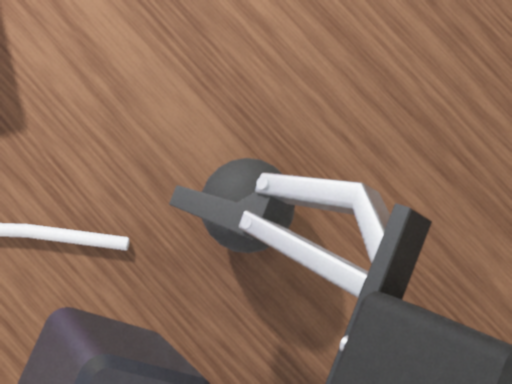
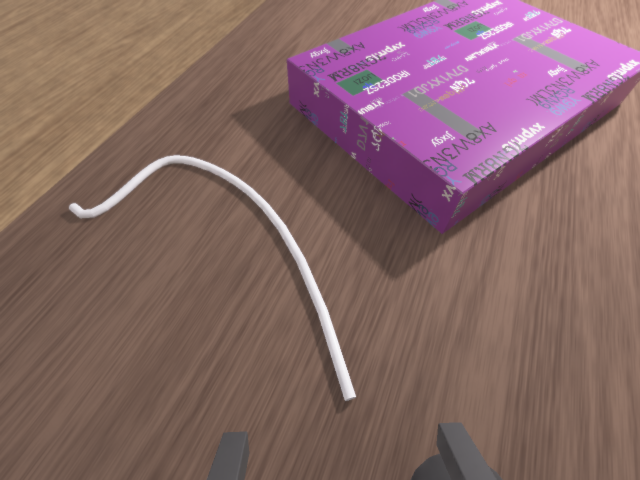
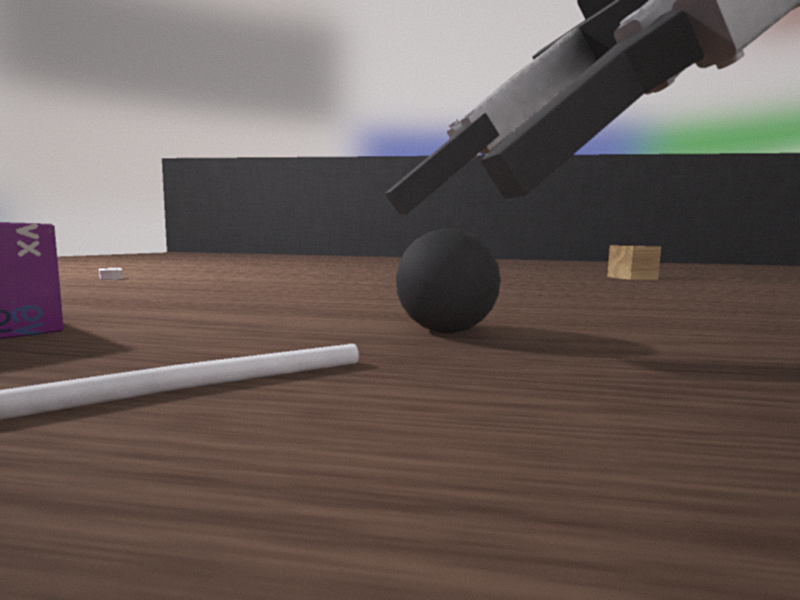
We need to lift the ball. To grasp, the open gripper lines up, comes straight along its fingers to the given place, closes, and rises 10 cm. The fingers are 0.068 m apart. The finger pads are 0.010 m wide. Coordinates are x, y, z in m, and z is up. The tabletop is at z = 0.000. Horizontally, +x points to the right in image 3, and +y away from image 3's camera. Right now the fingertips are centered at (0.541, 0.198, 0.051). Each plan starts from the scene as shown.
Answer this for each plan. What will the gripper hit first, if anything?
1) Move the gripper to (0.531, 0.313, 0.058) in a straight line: Nothing
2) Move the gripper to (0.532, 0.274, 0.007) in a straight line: The ball
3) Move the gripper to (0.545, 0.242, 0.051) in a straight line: Nothing
